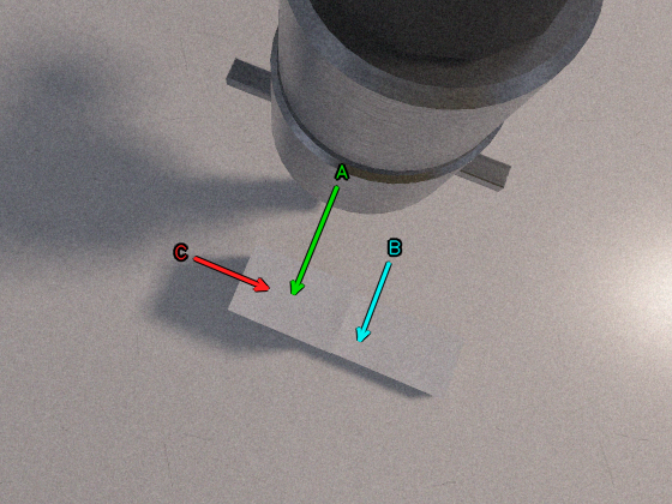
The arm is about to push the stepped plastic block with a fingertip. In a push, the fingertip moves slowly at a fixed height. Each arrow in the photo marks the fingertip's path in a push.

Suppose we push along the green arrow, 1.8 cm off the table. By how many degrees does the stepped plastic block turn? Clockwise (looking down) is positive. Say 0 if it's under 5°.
-15
